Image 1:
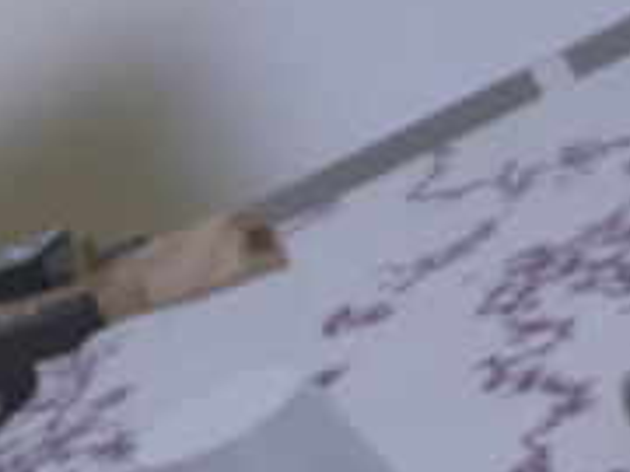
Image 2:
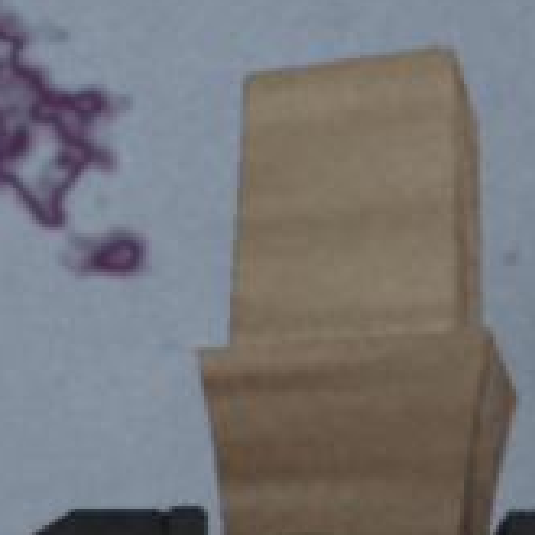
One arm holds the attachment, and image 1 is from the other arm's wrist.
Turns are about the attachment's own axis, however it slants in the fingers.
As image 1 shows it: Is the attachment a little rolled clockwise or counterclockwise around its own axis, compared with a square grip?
Clockwise

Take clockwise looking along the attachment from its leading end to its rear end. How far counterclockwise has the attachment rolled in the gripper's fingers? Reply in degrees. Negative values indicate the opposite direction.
-21.0

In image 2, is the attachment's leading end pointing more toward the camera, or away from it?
Away
